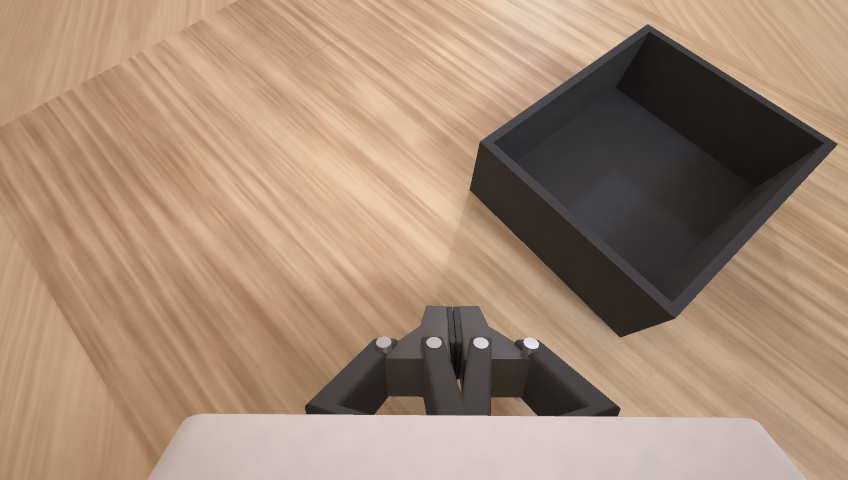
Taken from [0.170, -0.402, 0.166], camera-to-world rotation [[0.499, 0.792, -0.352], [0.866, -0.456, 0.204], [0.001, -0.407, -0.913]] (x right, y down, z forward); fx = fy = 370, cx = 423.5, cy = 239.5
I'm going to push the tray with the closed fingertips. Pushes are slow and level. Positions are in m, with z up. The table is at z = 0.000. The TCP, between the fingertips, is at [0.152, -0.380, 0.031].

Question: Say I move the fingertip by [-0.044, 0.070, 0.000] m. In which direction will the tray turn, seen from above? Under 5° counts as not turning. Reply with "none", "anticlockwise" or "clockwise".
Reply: clockwise

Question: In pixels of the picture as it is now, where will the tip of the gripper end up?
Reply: [534, 158]

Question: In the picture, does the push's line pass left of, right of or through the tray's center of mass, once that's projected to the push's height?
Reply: Left of it
